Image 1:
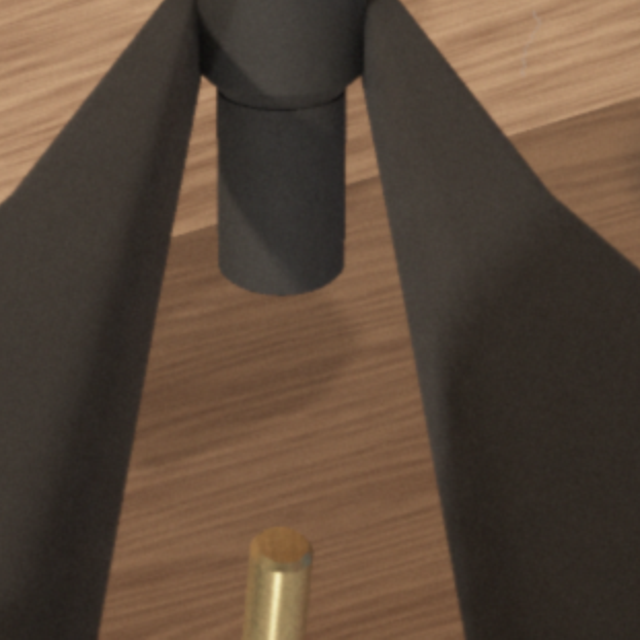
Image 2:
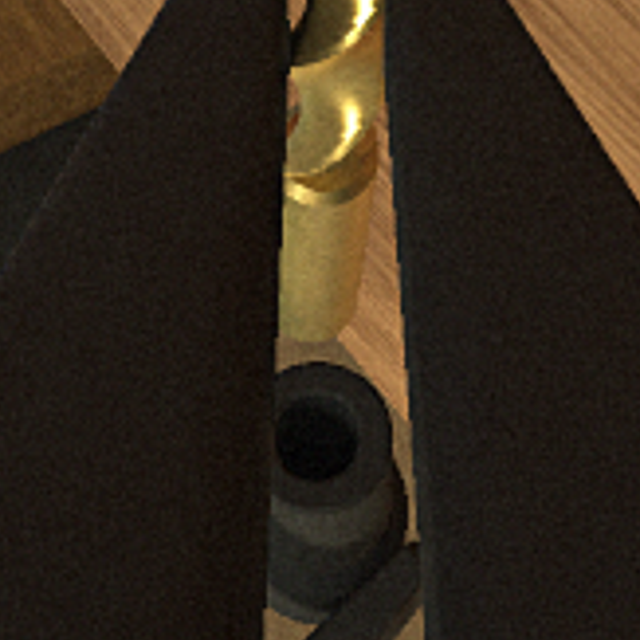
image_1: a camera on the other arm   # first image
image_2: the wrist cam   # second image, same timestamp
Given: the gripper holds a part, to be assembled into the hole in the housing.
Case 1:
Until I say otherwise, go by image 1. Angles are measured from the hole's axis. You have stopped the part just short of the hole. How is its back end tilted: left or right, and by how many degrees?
Left, 5°
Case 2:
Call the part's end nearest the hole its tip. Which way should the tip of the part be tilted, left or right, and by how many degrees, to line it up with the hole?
Left, 5 degrees
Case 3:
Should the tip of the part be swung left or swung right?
It should be swung left.
